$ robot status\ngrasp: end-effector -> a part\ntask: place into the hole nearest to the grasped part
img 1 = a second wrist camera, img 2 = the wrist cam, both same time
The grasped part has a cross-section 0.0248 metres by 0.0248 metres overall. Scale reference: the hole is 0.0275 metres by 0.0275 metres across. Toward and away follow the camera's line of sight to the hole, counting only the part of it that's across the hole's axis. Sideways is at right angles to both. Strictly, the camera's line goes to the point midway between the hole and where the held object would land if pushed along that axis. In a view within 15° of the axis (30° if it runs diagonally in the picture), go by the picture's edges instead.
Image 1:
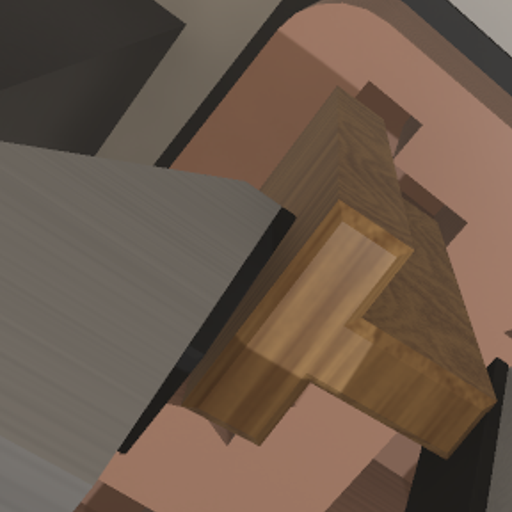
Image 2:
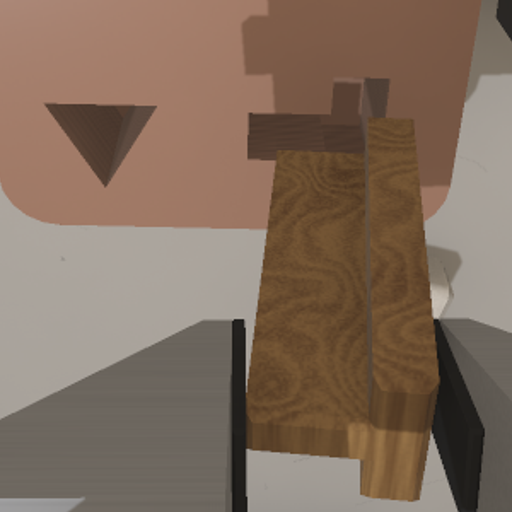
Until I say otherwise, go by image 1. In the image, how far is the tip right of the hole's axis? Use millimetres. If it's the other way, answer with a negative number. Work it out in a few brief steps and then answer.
Tip at [357, 195], hole at [384, 196]
Gap along the axis ≈ 10.7 mm
Pushed straight in, it lands at [364, 178]
Its miss has a component of 24.6 px left
Scale that way ≈ 6.12 px/mm
Offset = 24.6 / 6.12 = 4.0 mm
So: -4.0

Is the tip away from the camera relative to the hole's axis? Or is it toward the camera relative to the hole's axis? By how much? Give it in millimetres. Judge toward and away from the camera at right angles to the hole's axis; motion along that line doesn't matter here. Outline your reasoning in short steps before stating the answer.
Image 1: tip at [357, 195], hole at [384, 196]
Image 2: tip at [341, 166], hole at [315, 138]
Let g be the gap along the axis, d the offset away from image 1's camera, and s the offset to the right in image 1
s ≈ -4.0 mm
In image 1 it looks 1.2 mm out along the axis: 0.28 g + 0.96 d + 0.04 s = 1.2
In image 2 it looks 6.2 mm out along the axis: 0.5 g - 0.86 d + 0.13 s = 6.2
Solving: g = 10.6 mm, d = -1.7 mm
So: Toward, 1.7 mm

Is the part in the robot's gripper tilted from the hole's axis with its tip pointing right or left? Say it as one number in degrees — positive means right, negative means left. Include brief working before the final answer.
Tip at [357, 195]
50 mm back along its center line: [367, 320]
If it were straight, that would be at [306, 320]
The difference has a component of 57.6 px right
At about 9.5 px/mm, that's 57.6 / 9.5 = 6.1 mm
Its tail end leans asin(6.1 / 50) = 7° that way, so its tip points left
So: -7

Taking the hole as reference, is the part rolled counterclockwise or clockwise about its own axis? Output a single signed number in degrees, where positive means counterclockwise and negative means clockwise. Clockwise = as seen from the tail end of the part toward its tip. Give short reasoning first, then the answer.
Across its tip, its midline runs from [295, 153] to [415, 235]
Matched to the hole, that would run from [297, 151] to [414, 237]
So it's rolled about 2° counterclockwise
So: +2
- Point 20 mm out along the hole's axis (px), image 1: [373, 232]
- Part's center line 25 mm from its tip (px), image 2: [339, 252]
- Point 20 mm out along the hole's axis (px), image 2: [322, 191]
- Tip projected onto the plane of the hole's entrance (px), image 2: [336, 139]

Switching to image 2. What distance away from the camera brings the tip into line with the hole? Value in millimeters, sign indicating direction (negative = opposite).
-1.2
